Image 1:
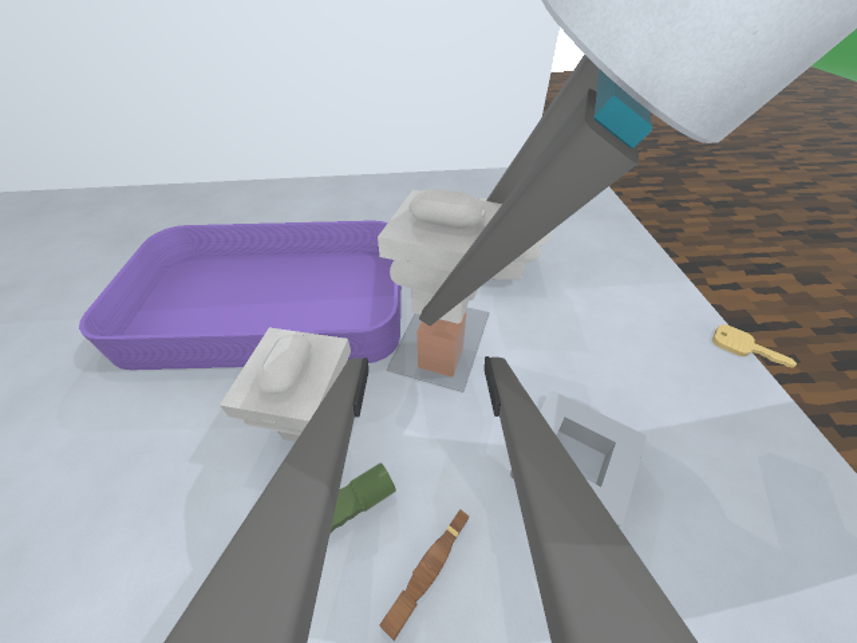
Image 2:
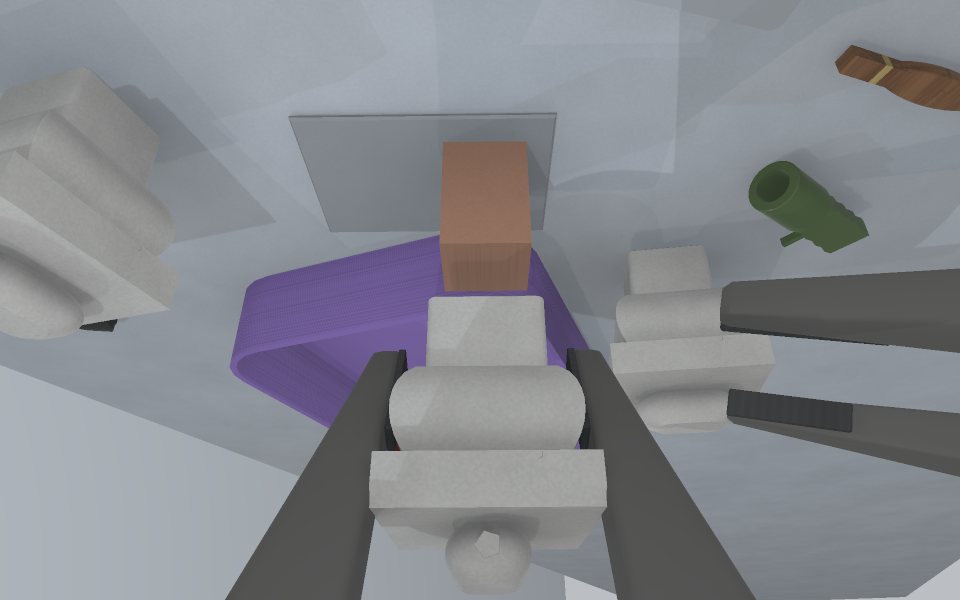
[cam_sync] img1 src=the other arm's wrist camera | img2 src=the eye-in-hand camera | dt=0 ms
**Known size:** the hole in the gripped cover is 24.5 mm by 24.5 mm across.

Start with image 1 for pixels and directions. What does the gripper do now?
It's lined up and straight, so slide it straight on.
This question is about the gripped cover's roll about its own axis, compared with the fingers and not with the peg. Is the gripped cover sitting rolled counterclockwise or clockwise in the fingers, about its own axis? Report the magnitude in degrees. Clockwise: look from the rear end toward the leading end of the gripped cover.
0°
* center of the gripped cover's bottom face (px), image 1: (442, 301)
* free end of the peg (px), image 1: (442, 322)
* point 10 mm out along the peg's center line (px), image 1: (442, 310)
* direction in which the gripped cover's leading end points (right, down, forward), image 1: [0.02, 0.68, 0.74]
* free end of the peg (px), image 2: (485, 268)
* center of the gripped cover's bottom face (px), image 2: (486, 322)
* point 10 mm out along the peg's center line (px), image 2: (486, 299)
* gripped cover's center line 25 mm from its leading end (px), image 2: (487, 413)
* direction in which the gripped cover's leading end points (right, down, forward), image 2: [0.00, -0.86, 0.50]
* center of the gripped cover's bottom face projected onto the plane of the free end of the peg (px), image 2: (485, 268)
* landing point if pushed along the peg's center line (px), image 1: (442, 322)
